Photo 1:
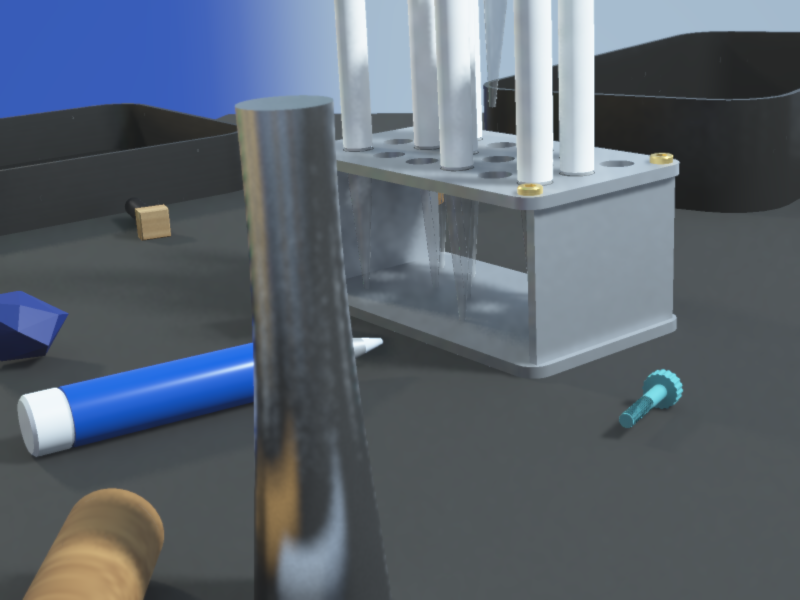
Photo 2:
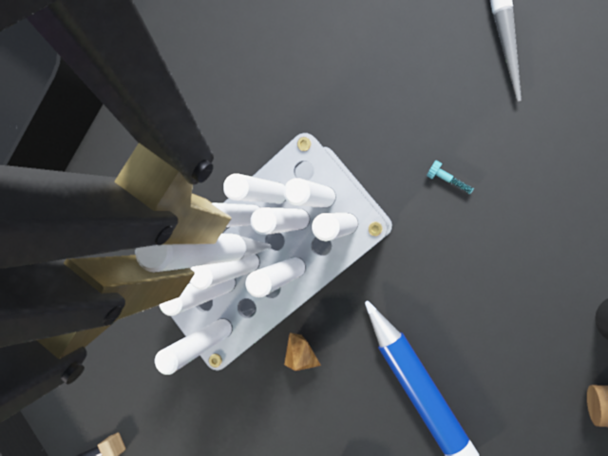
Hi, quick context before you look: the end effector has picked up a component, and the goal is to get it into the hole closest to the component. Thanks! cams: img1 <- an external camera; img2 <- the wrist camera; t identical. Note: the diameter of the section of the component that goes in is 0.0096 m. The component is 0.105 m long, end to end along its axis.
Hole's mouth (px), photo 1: x=498, y=159
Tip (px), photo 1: x=492, y=106
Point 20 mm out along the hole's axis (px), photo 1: x=496, y=93
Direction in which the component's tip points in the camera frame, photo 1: [-0.01, 0.94, 0.34]
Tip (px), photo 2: x=269, y=246
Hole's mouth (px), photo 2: x=274, y=240
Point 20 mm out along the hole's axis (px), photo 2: x=261, y=243
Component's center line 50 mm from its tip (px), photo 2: x=231, y=248
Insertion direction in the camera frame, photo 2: [0.23, -0.03, 0.97]
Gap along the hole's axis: 16.5 mm
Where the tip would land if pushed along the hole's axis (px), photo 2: x=279, y=244
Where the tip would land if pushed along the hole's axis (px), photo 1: x=493, y=160
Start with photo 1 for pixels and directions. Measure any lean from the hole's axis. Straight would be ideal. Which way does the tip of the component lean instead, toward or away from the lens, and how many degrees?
Away from the lens, 2°
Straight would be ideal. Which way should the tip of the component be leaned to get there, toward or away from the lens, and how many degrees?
Toward the lens, 2°
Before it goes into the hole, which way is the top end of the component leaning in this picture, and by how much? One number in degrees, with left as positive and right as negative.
-3°
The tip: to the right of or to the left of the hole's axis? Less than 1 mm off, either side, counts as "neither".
Left
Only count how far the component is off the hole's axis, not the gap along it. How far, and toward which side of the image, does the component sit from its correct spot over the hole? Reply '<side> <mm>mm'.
left 1.4mm
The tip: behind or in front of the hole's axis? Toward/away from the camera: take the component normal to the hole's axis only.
In front
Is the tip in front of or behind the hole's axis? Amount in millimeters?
In front, 2.3 mm
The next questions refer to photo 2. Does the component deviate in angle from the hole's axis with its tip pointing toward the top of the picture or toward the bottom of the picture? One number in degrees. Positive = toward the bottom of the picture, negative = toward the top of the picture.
3
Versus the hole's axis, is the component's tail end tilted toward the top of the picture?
Yes
